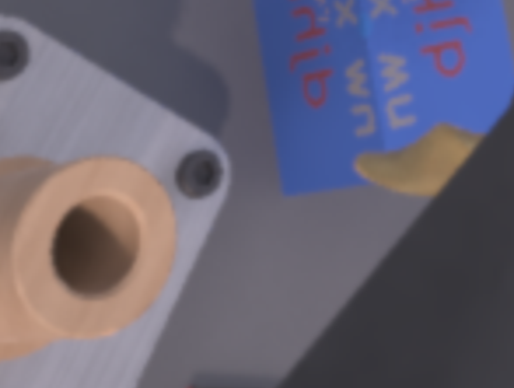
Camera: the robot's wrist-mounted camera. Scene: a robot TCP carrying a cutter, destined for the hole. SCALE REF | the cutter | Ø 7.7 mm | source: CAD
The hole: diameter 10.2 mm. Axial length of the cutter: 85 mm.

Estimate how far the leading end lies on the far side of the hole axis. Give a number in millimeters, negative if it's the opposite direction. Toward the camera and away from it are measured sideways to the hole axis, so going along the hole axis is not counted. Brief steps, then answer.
Leading end at [381, 168], hole at [99, 244]
Gap along the axis ≈ 19.4 mm
Pushed straight in, it lands at [286, 183]
Its miss has a component of 189.5 px farther from the camera
Scale that way ≈ 7.86 px/mm
Offset = 189.5 / 7.86 = 24.1 mm
So: 24.1
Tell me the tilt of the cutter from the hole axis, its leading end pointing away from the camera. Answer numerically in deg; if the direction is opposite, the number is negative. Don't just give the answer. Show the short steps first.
If it were straight, the cutter would be seen about 37° from end-on
It's seen about 37° from end-on
Its rear end leans 37 - 37 = 0°
So: 0
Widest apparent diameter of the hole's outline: 102 px
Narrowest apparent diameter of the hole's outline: 86 px
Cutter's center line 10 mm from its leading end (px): [435, 159]
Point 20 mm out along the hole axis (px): [193, 232]
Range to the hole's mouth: 17.2 cm
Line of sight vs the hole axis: 26°
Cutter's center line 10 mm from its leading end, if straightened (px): [435, 159]
